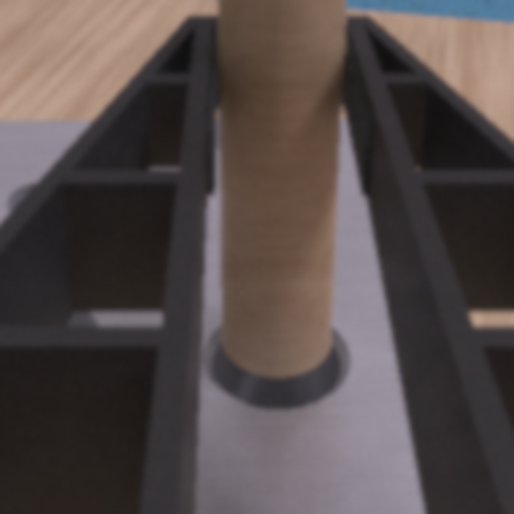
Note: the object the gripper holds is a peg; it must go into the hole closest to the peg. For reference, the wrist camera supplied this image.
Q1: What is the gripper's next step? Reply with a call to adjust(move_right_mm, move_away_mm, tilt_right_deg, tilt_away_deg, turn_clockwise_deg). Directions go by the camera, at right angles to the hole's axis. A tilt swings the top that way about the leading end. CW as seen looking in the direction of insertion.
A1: adjust(0.1, -1.0, 0, 0, 0)
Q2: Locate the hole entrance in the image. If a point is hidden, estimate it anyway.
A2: (276, 355)
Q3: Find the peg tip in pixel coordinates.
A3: (276, 346)
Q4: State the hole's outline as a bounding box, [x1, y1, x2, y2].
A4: [212, 314, 341, 402]
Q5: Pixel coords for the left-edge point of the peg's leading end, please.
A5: (233, 345)
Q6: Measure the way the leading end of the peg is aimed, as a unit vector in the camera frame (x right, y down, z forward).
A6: [0.00, 0.90, 0.43]
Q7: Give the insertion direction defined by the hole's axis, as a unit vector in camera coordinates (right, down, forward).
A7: [0.00, 0.91, 0.42]
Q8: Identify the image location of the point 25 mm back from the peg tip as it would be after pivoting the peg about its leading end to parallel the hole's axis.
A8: (278, 227)
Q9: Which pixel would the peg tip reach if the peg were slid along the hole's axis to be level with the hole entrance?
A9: (276, 351)
